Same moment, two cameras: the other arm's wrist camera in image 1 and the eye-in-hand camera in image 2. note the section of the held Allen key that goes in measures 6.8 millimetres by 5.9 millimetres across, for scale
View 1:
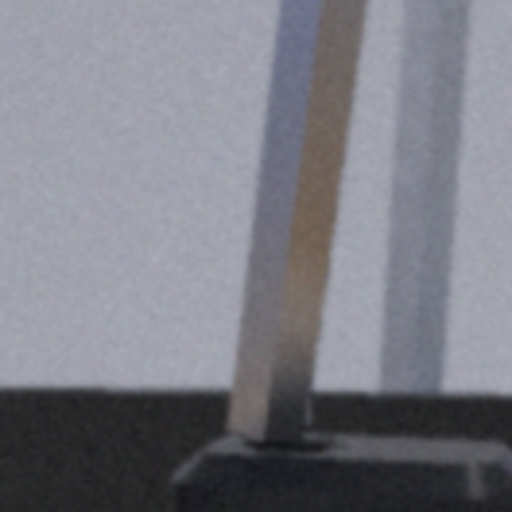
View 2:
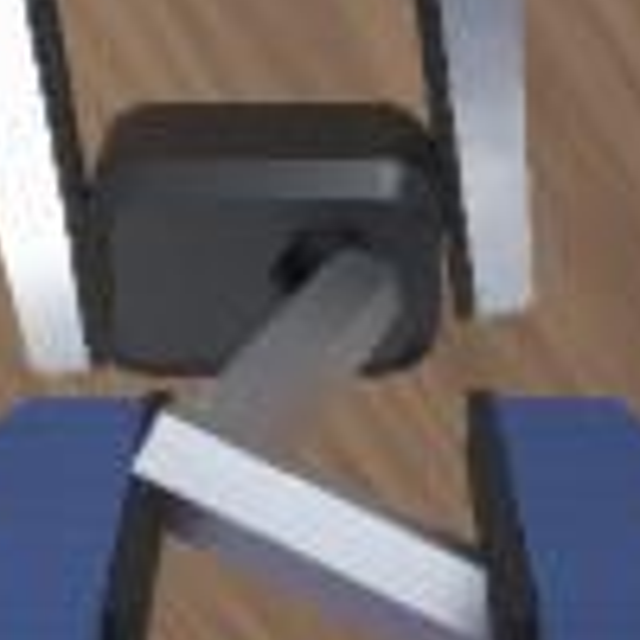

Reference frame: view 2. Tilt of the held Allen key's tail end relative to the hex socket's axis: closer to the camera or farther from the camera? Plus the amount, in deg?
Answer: Closer, 12.1 deg
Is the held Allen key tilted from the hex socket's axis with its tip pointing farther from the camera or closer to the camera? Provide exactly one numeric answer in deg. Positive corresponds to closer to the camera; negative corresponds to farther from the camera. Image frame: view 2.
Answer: -12.1
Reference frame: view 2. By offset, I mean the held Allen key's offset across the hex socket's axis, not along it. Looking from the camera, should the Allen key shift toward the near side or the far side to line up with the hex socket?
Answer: Near side
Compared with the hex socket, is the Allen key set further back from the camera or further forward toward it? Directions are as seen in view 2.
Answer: Further back
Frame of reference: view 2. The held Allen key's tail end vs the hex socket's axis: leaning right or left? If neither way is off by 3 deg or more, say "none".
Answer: Left
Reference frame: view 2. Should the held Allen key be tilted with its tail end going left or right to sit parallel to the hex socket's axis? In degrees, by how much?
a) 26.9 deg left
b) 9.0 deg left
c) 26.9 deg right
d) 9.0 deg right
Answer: d
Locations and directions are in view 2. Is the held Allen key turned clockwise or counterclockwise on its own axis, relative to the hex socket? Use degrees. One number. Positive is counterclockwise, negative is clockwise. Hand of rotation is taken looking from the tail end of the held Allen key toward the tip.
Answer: -23.8
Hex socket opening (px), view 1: (296, 445)
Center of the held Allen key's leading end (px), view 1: (267, 432)
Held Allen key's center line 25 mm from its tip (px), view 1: (310, 104)
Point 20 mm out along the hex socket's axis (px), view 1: (299, 177)
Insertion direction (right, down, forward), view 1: [-0.02, 0.98, 0.18]
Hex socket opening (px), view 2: (327, 277)
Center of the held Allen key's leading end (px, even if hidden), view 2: (360, 290)
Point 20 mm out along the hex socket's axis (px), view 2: (328, 388)
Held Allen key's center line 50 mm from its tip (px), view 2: (228, 452)
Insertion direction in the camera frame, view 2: [0.00, -0.44, 0.90]
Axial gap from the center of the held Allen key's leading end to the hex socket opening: 1 mm
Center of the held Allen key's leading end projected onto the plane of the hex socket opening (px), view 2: (360, 286)
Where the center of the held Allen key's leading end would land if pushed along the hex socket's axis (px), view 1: (267, 442)
